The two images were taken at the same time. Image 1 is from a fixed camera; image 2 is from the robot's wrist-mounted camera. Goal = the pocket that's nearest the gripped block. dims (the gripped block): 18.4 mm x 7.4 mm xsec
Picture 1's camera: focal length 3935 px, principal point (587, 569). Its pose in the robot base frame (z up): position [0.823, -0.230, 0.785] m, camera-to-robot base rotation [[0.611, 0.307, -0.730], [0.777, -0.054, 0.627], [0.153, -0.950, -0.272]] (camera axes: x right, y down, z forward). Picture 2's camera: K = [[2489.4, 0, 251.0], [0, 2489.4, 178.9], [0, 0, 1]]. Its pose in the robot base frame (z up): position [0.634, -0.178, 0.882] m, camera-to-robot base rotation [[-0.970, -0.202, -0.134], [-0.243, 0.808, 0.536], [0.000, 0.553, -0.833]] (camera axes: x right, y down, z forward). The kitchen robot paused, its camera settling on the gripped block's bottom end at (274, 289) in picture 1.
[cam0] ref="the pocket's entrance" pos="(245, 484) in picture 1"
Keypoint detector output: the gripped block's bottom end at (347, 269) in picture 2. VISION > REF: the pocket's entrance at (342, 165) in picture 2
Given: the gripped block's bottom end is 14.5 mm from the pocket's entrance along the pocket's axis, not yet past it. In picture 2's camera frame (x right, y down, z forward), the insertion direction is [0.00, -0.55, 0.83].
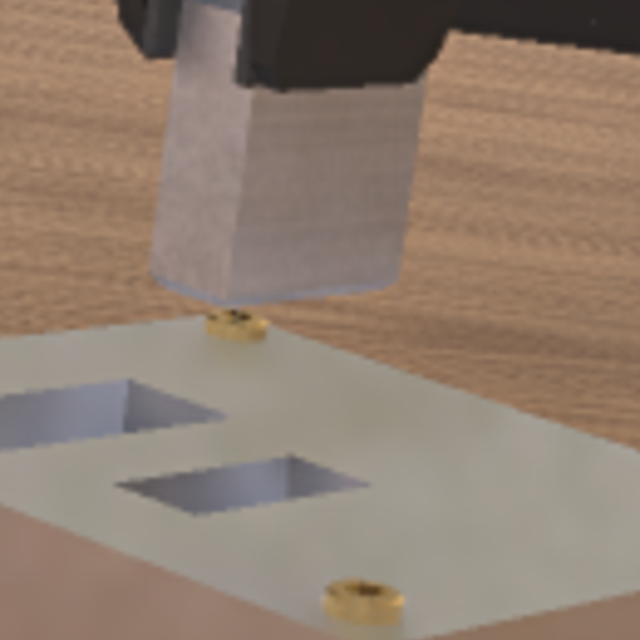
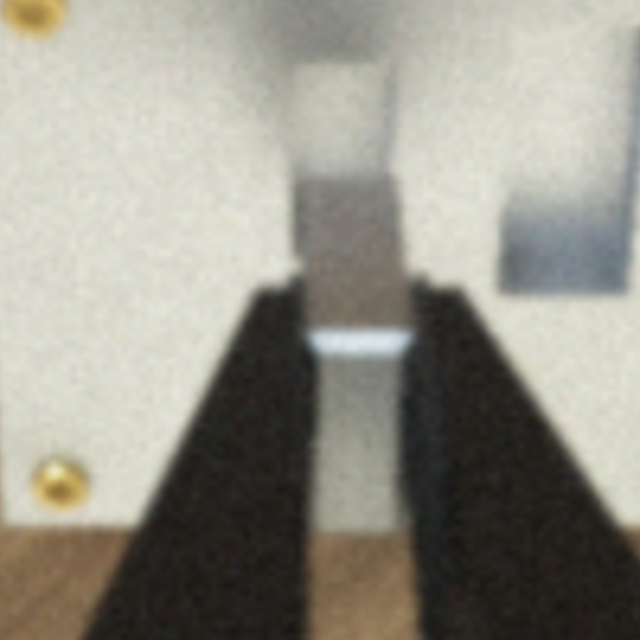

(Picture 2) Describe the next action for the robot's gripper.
It's lined up and straight, so push it straight in.
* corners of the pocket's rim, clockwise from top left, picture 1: (111, 483), (292, 455), (374, 485), (195, 515)
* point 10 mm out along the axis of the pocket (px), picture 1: (263, 350)
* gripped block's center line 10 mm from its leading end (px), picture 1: (292, 151)
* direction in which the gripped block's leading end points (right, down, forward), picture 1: [-0.15, 0.95, 0.27]
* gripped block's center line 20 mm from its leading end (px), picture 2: (356, 432)
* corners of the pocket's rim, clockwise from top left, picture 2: (293, 65), (395, 65), (388, 259), (291, 259)
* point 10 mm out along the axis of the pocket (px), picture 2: (345, 234)
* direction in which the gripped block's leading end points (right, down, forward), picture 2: [0.00, -0.55, 0.84]
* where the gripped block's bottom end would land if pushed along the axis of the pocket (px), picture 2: (342, 167)
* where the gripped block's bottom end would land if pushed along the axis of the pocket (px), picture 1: (247, 484)
